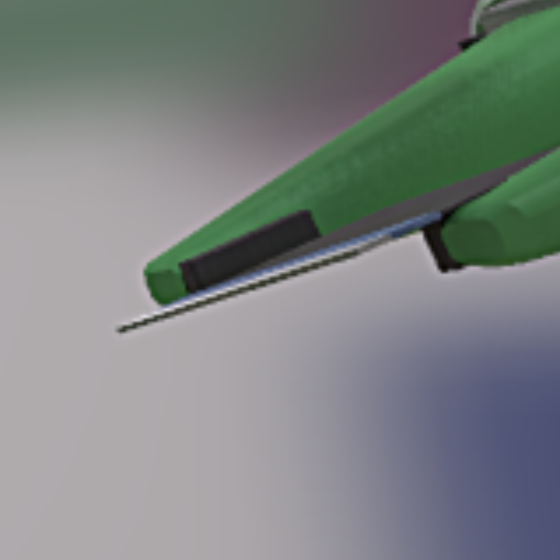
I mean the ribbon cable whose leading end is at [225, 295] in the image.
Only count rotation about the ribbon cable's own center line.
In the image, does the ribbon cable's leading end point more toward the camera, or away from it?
Toward
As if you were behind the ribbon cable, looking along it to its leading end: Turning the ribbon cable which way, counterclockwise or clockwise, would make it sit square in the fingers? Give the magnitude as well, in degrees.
8° counterclockwise
